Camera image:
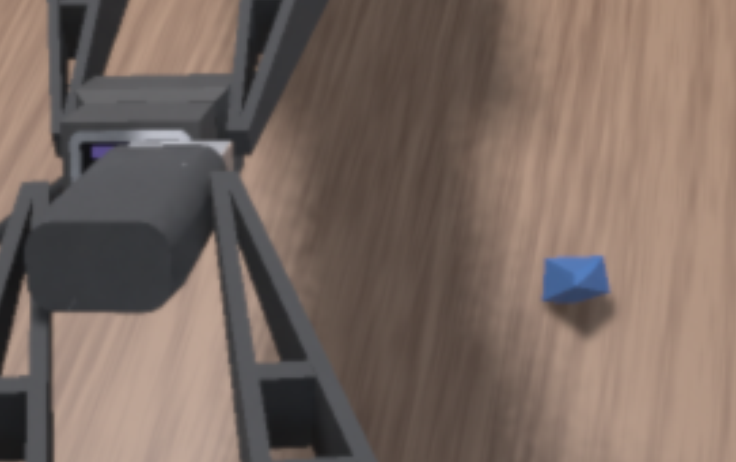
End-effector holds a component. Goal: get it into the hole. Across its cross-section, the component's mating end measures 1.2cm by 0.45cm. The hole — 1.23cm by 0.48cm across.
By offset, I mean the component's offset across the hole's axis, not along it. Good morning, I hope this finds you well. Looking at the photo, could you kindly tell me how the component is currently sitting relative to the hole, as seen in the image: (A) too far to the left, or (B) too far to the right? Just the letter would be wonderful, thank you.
B
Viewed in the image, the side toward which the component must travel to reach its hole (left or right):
Left
